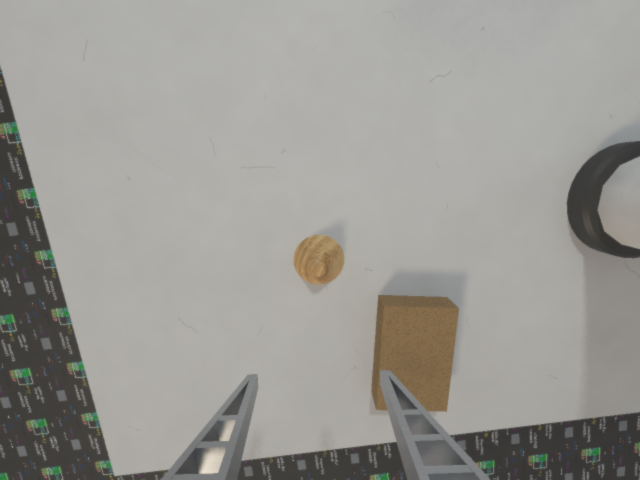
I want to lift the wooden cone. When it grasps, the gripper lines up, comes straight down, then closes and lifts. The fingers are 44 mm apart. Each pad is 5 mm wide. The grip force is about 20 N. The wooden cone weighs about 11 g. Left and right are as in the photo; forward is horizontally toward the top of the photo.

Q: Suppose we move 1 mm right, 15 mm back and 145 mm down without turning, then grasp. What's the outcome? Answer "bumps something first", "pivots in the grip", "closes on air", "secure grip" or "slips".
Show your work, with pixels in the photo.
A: Open fingertips: (289, 288) and (346, 287)
Their height above the table: 24 mm
Way in: clear.
Between the pads: nothing. They close 5 mm to the side of it.
Answer: closes on air
